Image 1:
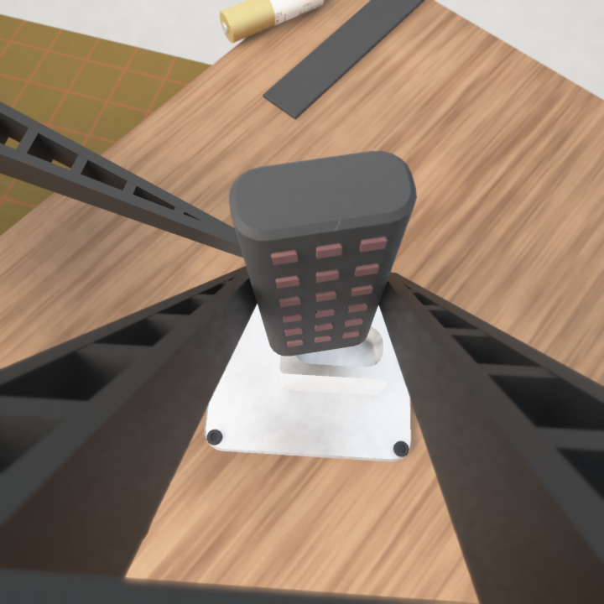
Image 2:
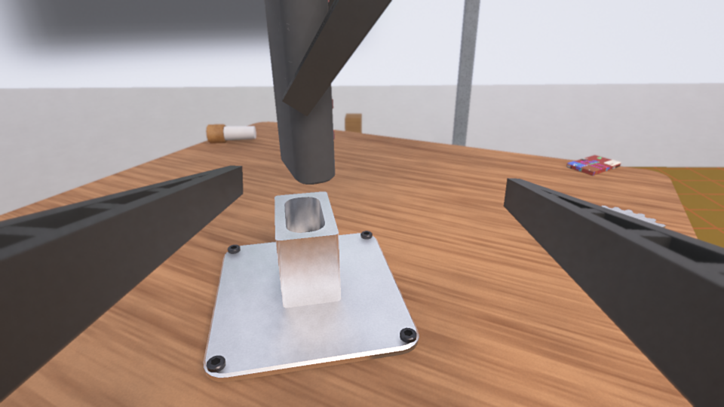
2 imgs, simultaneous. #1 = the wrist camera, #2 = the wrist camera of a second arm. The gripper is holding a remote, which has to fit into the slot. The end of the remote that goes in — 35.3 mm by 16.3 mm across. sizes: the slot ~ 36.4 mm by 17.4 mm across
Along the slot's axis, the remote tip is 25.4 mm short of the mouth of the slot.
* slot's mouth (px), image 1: [338, 344]
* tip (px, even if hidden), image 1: [317, 330]
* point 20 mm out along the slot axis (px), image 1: [342, 329]
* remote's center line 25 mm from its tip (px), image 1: [318, 304]
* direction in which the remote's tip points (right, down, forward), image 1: [0.02, 0.36, 0.93]
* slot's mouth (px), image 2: [303, 213]
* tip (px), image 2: [307, 168]
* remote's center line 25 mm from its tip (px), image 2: [302, 110]
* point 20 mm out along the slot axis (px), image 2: [300, 173]
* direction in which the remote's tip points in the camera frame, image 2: [0.01, 0.89, 0.46]
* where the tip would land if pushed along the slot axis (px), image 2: [310, 221]
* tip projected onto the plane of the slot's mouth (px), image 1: [315, 348]
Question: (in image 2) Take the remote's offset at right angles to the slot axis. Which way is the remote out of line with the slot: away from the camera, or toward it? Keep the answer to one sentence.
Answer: It is out of line toward the camera.
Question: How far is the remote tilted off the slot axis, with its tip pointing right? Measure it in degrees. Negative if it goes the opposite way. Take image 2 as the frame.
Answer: 0
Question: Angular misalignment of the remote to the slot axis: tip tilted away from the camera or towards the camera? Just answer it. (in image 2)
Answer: away
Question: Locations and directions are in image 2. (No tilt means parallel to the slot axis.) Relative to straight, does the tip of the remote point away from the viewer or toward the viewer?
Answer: away
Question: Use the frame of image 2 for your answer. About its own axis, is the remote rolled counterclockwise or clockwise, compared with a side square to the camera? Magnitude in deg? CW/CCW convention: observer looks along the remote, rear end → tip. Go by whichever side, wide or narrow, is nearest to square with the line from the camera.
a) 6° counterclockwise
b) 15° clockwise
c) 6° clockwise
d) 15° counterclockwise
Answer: d
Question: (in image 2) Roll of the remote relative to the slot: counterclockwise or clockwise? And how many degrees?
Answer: 12° counterclockwise
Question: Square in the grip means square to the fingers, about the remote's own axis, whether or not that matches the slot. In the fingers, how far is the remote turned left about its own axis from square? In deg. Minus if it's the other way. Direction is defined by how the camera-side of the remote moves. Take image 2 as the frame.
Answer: -12
